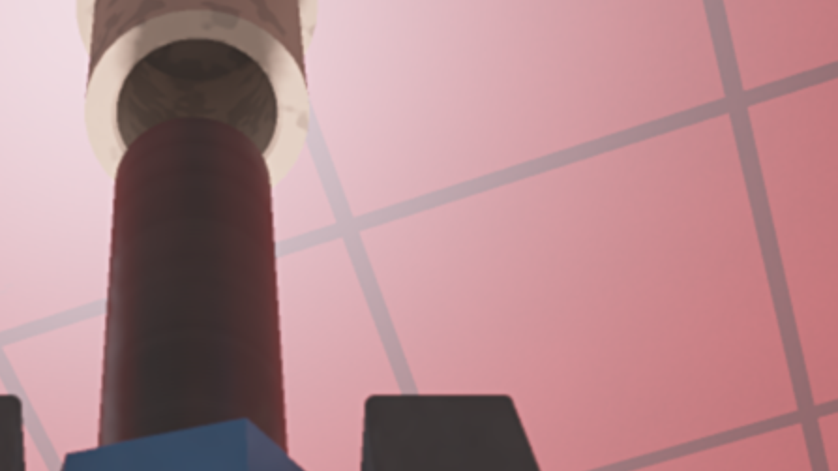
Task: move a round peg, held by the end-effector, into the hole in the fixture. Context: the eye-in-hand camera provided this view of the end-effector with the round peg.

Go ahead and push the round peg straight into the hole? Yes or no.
Yes. It's lined up and straight, so slide it straight in.
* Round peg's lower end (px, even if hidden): [192, 178]
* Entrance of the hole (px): [197, 115]
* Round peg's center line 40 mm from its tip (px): [192, 438]
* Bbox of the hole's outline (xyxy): [116, 40, 278, 187]
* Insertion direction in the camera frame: [0.00, -0.61, 0.79]
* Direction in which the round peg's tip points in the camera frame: [0.00, -0.61, 0.79]
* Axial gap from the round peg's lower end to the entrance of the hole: 11.4 mm
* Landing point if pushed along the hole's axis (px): [192, 120]
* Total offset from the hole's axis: 0.6 mm
